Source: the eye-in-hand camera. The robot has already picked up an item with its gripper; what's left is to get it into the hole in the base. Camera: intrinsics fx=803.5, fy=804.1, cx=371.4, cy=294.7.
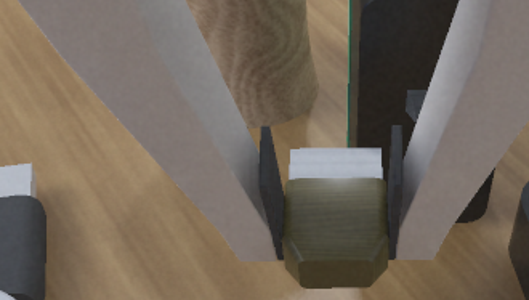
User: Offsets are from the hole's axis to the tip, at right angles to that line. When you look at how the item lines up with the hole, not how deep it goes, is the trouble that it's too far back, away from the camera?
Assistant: No
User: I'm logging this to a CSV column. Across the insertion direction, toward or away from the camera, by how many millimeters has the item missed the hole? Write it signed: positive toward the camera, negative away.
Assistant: 4.3
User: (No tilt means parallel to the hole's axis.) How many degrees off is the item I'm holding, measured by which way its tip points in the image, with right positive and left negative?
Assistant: 2.6°
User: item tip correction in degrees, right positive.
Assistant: -2.6
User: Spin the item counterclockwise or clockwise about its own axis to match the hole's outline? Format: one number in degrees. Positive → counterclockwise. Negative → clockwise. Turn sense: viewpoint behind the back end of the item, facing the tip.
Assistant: -1.7
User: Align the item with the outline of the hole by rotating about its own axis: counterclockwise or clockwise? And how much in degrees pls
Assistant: 1.7 degrees clockwise
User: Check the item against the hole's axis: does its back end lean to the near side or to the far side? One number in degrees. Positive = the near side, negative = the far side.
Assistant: -3.0
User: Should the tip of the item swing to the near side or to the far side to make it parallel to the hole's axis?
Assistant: Far side
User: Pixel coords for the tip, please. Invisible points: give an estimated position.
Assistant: (336, 164)
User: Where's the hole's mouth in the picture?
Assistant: (447, 107)
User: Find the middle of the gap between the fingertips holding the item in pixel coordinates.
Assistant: (336, 234)
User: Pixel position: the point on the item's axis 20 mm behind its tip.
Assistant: (336, 224)
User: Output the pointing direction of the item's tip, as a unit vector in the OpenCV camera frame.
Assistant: [-0.02, -0.81, 0.58]
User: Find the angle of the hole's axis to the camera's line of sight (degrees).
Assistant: 38.7
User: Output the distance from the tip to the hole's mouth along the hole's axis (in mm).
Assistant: 21.9
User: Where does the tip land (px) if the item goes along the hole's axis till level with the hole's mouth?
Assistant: (333, 109)
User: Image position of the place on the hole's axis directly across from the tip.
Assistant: (457, 161)
